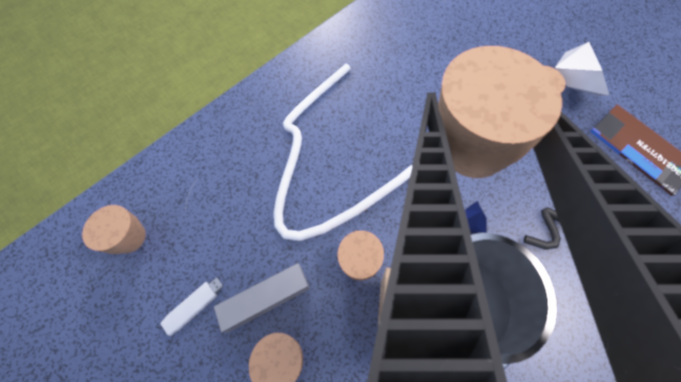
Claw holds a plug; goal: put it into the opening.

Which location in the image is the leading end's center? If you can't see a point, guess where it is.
(472, 146)

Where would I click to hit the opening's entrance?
(495, 293)

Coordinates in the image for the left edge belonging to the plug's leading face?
(439, 146)

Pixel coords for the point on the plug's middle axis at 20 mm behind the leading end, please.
(488, 116)

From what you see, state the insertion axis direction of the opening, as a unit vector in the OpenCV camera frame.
[-0.02, 0.51, 0.86]

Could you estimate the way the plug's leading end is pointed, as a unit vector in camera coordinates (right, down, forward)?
[0.00, 0.53, 0.85]

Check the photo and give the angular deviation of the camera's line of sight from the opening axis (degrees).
18

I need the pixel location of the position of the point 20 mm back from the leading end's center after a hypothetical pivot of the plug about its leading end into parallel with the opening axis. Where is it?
(489, 117)

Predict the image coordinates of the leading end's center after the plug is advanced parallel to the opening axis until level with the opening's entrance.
(471, 149)

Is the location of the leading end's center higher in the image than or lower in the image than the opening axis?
Higher

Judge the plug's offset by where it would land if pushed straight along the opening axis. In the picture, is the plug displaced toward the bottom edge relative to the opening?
No

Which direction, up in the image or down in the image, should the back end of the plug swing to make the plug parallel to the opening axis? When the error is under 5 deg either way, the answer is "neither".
neither

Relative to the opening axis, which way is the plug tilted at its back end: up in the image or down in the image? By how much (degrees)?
1 deg up
